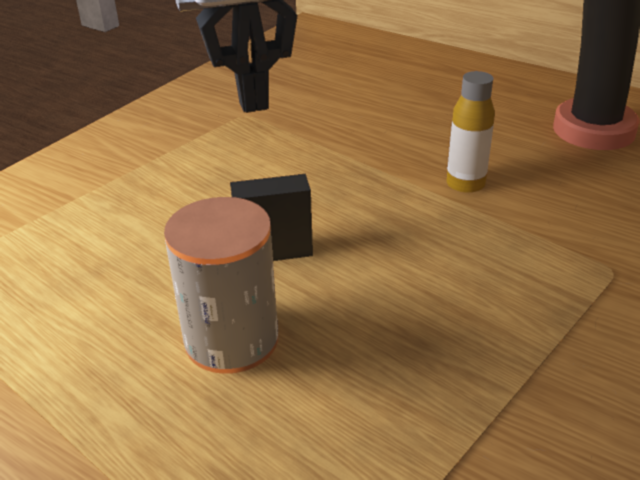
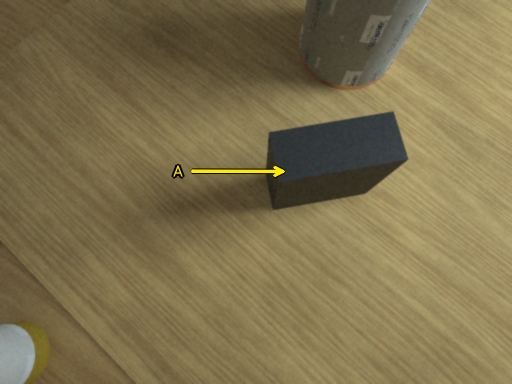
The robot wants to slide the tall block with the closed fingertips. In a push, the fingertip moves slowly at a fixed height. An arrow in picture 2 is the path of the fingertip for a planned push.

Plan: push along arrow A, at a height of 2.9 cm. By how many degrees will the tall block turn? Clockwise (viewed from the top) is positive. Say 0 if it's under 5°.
0
